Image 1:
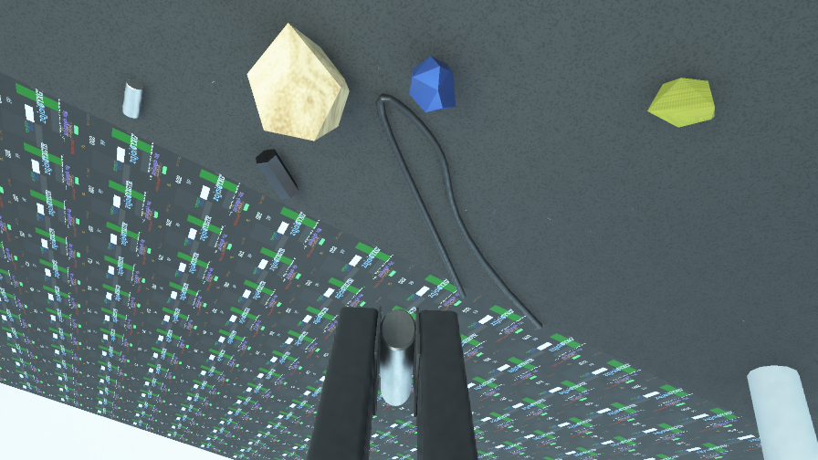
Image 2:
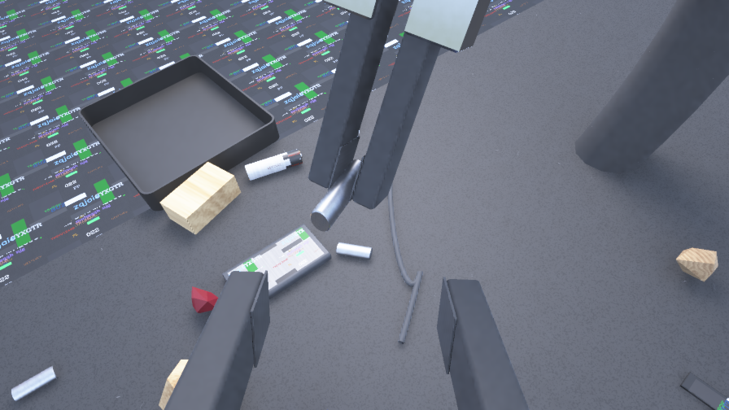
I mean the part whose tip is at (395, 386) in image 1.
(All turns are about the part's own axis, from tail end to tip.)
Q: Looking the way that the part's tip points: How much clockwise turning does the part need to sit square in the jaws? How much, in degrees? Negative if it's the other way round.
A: 0
